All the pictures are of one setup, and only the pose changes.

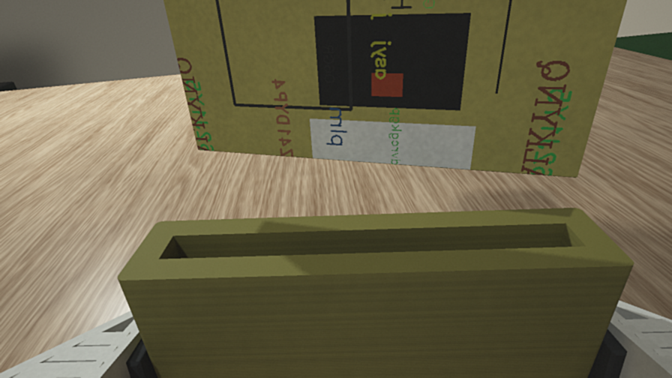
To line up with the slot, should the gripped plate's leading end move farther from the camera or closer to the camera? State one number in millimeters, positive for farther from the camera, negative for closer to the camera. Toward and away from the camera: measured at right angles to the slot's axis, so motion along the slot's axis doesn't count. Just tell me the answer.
-10.2
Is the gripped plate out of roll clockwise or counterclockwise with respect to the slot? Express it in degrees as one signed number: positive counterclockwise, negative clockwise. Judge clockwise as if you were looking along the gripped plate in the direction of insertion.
-15
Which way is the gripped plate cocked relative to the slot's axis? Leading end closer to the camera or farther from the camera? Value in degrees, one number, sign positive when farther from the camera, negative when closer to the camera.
0

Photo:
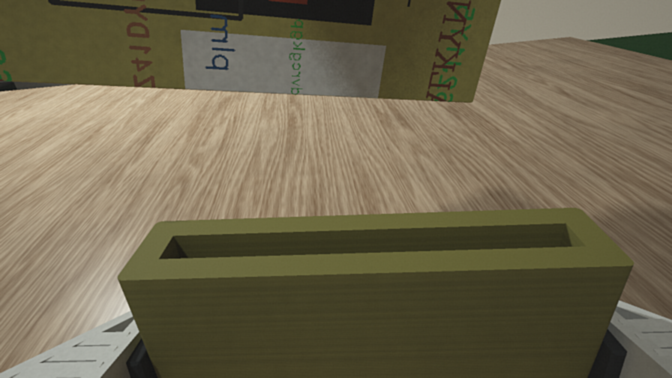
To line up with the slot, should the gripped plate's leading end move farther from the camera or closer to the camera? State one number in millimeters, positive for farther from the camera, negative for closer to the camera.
-3.6
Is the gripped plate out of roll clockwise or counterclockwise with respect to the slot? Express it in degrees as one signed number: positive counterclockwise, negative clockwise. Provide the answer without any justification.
12
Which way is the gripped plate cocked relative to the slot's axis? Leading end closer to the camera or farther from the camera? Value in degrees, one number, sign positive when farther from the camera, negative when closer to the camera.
1

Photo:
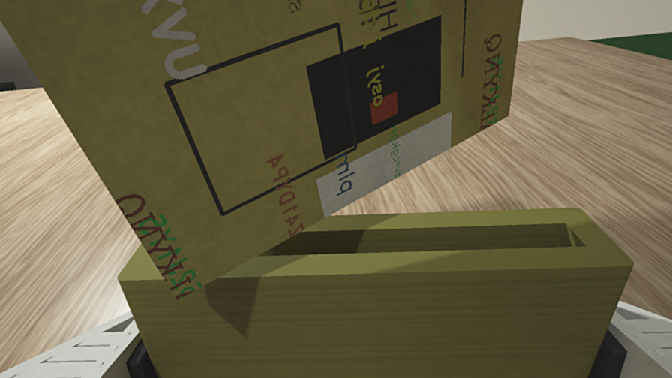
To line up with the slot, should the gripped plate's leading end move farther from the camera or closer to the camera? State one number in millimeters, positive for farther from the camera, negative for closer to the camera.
-4.0
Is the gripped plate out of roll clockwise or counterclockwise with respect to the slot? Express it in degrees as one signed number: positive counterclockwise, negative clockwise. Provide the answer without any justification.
33
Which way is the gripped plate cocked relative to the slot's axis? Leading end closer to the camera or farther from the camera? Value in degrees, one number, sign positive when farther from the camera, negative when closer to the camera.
9

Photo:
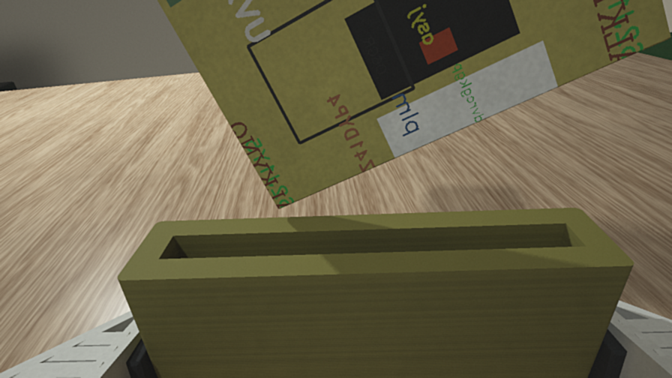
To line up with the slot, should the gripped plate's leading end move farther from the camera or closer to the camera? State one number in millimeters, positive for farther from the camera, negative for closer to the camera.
-11.3
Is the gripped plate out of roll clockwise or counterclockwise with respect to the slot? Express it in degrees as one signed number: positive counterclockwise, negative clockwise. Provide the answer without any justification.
-4
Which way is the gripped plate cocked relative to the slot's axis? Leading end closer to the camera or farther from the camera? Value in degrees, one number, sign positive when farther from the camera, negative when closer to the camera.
-7

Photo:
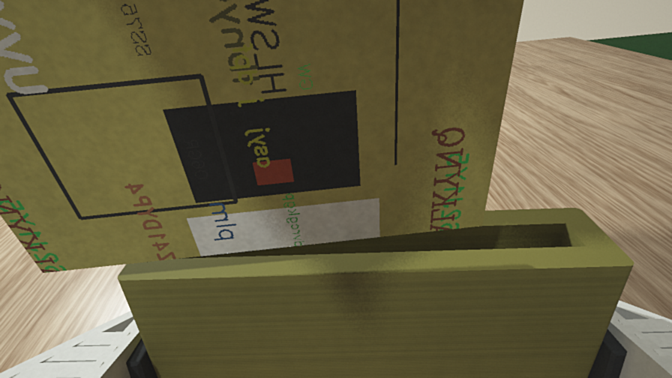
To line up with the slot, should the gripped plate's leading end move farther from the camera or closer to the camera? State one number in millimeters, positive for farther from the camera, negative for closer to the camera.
2.7
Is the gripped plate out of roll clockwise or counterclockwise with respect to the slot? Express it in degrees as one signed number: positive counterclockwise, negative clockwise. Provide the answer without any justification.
4
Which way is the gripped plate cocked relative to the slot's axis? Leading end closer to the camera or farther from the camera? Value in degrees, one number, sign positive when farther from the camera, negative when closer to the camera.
7

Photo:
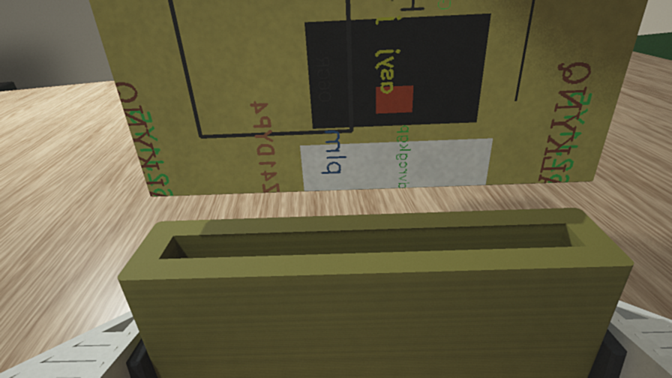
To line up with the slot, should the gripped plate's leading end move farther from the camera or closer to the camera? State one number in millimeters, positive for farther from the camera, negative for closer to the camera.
0.0
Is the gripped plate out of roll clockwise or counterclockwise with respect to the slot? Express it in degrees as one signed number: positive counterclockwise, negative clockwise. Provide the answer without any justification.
0
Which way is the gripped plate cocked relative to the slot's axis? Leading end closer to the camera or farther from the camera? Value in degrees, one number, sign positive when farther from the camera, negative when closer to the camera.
0

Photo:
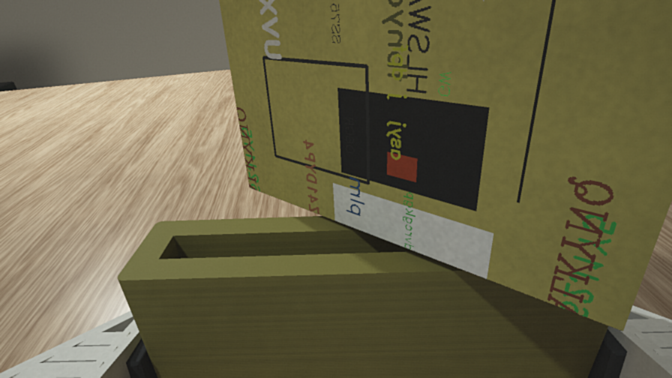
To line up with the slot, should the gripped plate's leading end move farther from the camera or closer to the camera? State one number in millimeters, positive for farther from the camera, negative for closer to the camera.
-0.5
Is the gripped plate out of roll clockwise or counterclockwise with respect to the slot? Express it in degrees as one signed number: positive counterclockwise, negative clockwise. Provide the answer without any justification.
-39
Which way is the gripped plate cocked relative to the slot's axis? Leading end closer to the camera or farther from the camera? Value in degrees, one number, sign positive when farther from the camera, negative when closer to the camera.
-3

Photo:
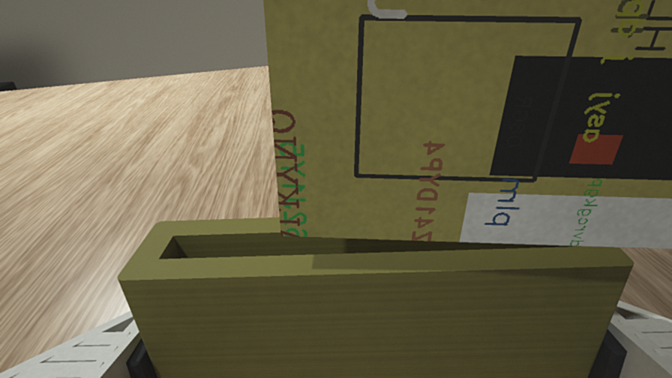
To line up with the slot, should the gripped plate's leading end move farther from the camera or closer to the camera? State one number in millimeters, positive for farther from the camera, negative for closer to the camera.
4.1
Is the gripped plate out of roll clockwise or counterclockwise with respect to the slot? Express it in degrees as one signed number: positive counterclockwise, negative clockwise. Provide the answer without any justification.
-2
